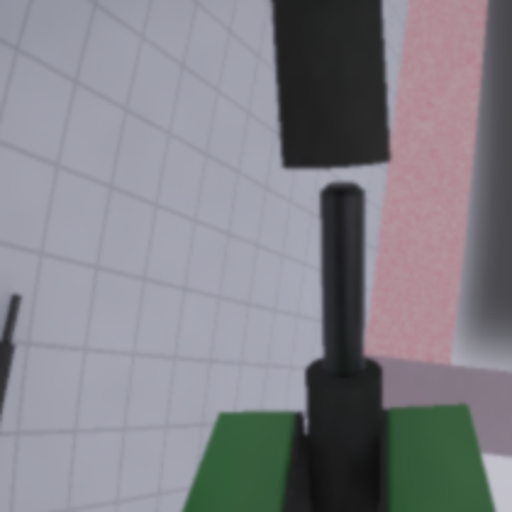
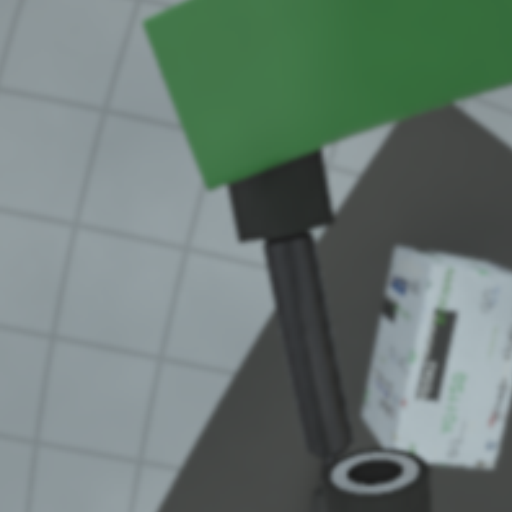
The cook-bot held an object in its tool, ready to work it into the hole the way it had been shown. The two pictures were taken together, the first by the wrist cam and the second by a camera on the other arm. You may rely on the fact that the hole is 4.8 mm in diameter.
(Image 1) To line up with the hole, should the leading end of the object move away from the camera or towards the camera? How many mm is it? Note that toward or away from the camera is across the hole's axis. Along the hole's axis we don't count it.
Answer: 3 mm towards

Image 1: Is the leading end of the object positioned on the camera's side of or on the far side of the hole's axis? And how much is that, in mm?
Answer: 3 mm to the far side

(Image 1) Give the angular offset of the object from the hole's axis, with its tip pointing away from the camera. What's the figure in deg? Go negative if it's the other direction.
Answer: -6.0

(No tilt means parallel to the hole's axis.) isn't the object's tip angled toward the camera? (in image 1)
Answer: yes

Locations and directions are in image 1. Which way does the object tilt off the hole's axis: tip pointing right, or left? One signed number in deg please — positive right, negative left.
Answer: 3.1

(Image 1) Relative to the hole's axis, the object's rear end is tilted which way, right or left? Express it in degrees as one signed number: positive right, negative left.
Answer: -3.1
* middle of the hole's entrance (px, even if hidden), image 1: [336, 163]
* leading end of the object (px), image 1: [342, 184]
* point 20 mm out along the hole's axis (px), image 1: [351, 391]
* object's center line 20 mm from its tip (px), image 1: [344, 389]
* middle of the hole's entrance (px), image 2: [375, 472]
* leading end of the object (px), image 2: [331, 451]
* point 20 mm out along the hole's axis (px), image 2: [353, 228]
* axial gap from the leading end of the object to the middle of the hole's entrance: 2 mm
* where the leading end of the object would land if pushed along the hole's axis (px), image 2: [334, 474]
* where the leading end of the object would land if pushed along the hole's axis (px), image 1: [340, 160]
